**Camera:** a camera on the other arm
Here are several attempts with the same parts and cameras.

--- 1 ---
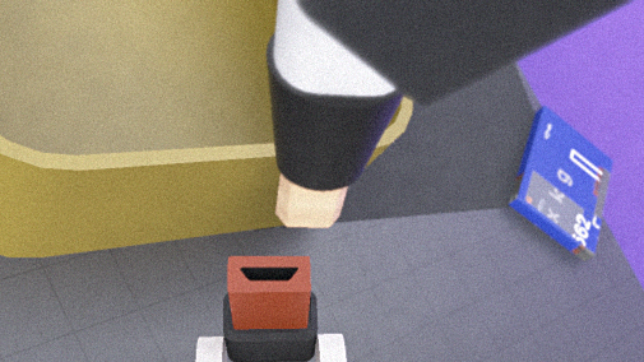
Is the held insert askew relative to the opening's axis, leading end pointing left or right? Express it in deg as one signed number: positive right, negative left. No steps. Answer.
-4
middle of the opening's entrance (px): [269, 273]

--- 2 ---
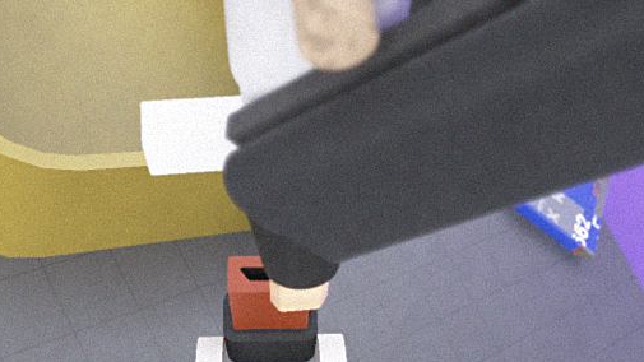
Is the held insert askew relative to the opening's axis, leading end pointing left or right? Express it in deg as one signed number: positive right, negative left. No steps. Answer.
0
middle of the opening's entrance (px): [269, 273]

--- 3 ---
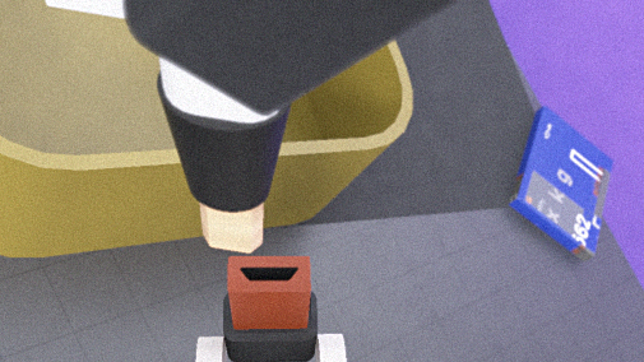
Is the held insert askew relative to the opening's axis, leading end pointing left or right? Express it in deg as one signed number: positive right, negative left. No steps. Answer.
-2
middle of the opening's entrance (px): [269, 273]

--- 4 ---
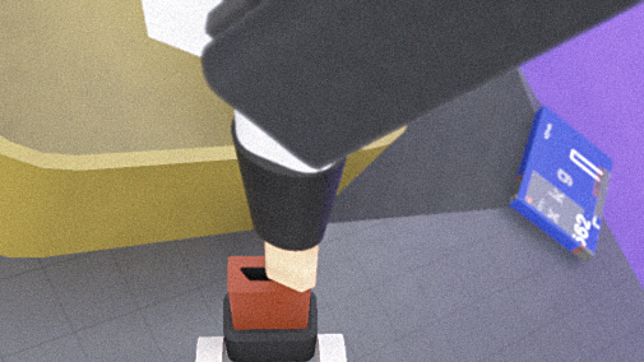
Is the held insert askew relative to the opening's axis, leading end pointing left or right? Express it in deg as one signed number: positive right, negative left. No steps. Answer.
0
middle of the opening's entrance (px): [269, 273]

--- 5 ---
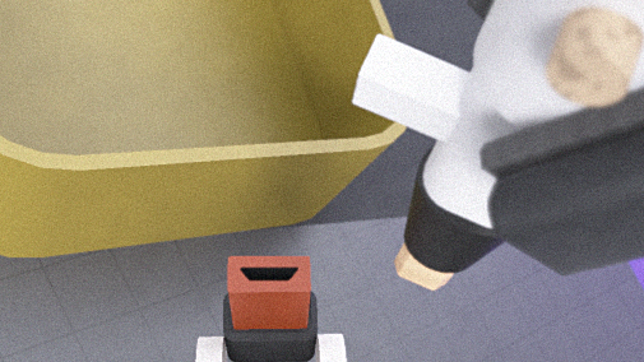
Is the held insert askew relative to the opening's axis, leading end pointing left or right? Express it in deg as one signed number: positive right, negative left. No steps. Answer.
-4
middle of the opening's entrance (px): [269, 273]

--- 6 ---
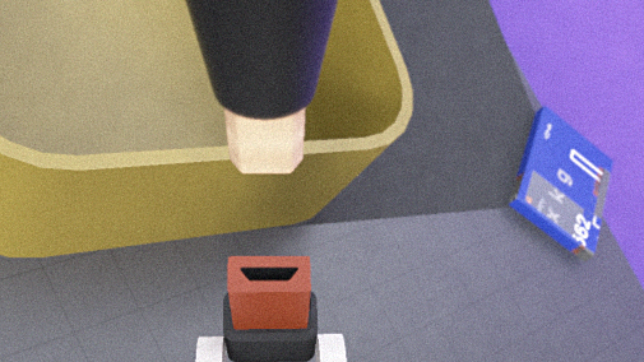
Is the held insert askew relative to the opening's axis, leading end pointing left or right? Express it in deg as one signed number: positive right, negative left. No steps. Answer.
0
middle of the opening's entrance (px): [269, 273]
